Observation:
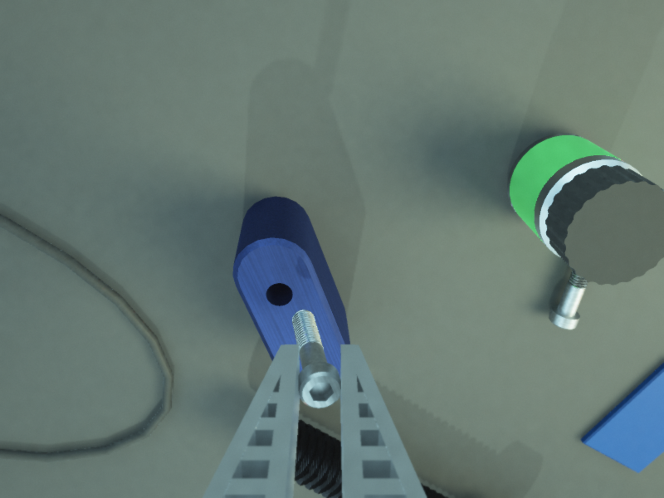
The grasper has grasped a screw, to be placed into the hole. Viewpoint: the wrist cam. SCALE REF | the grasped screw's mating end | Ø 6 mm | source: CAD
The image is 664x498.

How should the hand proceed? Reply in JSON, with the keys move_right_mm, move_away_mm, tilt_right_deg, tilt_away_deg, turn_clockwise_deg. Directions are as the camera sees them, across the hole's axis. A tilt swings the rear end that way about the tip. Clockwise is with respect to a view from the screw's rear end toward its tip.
{"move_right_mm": -6.3, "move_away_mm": -2.7, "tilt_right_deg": -7, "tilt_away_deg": 3, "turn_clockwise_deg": 0}
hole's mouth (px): x=279, y=294
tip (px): x=303, y=319
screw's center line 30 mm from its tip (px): x=321, y=390
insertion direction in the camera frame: [-0.06, -0.44, 0.90]
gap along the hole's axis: 7.7 mm
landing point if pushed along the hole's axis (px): x=302, y=303
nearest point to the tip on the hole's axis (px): x=278, y=310
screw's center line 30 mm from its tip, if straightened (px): x=304, y=397
